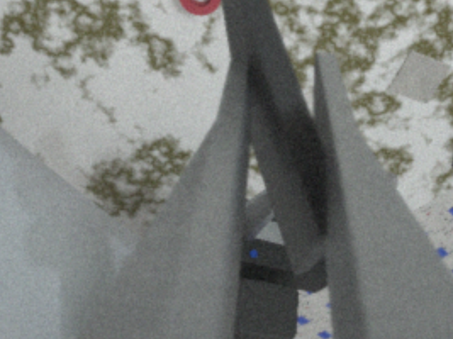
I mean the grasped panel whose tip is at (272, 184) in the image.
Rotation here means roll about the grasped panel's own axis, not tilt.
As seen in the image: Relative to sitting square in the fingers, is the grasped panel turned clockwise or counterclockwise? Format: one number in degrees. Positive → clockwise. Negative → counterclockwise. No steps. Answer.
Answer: -18

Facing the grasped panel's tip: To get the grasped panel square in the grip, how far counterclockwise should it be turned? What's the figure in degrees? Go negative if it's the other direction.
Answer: 18

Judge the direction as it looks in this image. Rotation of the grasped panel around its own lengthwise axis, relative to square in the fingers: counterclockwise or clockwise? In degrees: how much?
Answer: Counterclockwise, 18°

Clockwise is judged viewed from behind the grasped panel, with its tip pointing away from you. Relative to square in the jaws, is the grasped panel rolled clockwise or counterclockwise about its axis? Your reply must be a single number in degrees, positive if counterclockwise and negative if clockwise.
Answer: 18
